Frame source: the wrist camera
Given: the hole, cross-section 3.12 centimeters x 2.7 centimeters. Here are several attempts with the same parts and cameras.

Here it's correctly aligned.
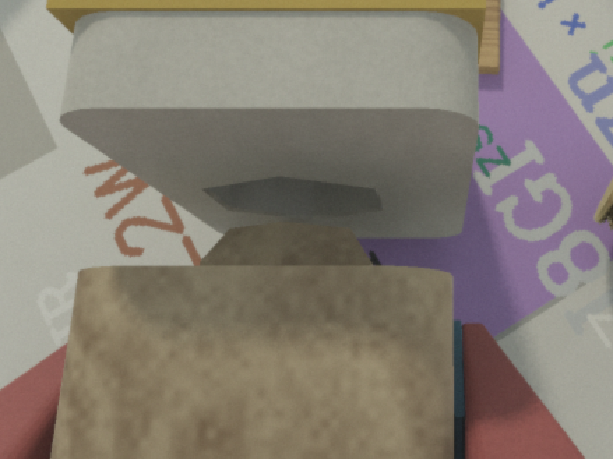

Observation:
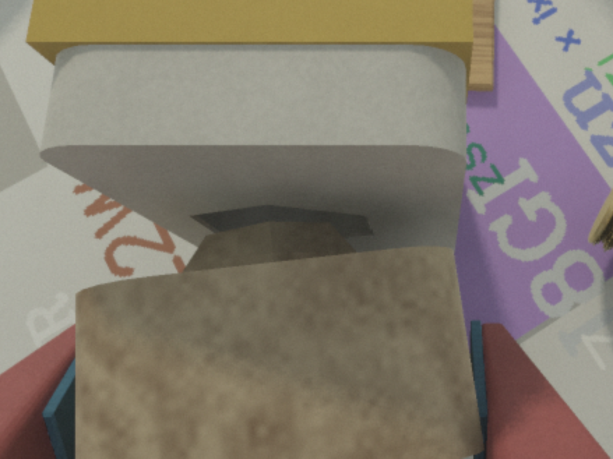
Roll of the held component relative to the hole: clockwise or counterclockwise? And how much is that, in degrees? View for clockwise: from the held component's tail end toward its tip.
Clockwise, 12.4 degrees
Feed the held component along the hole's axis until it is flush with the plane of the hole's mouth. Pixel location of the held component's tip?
(269, 225)

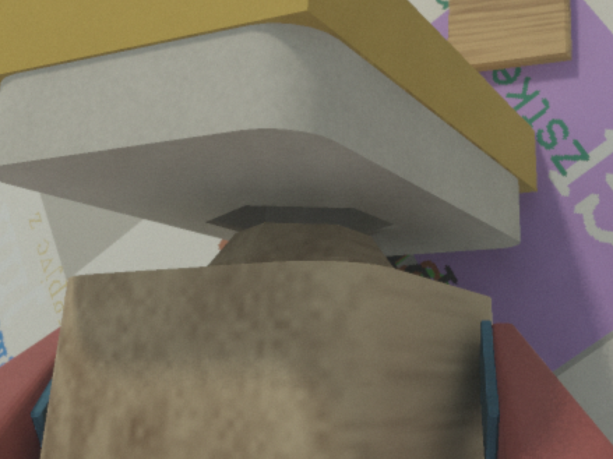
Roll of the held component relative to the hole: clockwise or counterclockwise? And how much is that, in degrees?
0.0 degrees
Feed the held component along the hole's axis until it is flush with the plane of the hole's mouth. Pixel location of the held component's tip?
(304, 224)

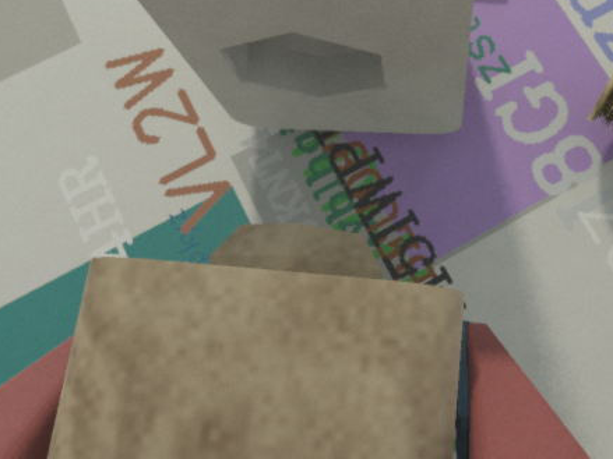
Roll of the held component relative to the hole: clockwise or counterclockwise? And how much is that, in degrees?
Clockwise, 1.7 degrees
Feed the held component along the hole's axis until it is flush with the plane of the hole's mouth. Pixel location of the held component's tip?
(322, 68)

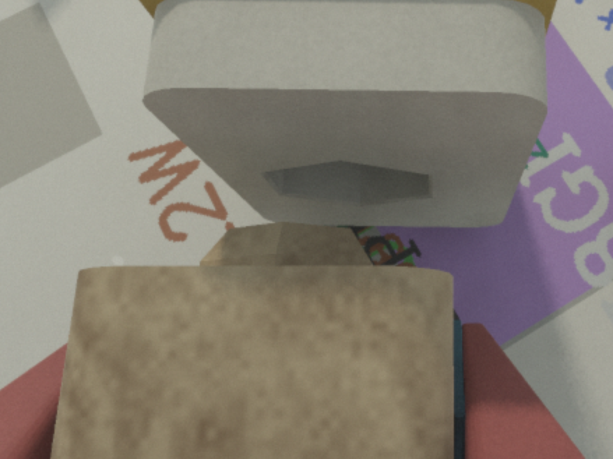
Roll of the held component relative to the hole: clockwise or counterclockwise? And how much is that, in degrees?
0.0 degrees
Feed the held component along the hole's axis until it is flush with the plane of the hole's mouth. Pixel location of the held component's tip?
(300, 182)
